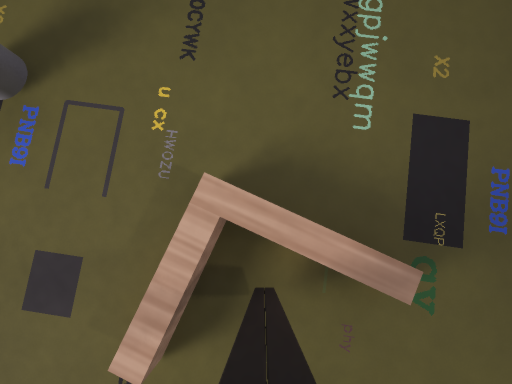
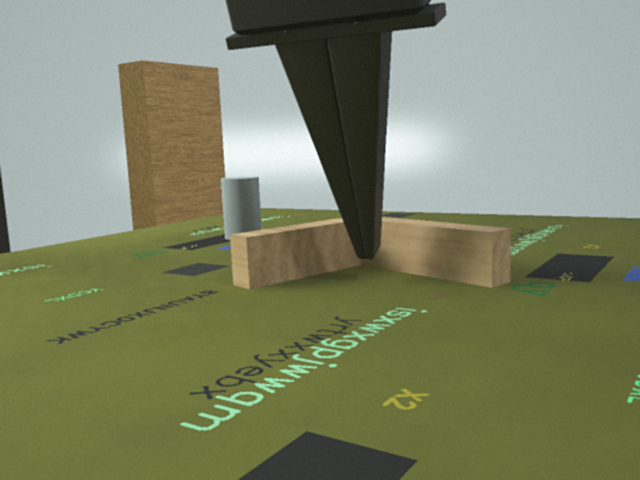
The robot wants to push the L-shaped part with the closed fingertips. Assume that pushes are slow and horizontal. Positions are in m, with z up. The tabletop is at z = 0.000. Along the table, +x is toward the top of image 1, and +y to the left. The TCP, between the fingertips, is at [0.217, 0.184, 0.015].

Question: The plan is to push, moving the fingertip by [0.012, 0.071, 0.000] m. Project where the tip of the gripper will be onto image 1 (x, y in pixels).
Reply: [125, 272]

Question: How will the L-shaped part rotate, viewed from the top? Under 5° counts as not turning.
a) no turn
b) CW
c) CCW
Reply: b
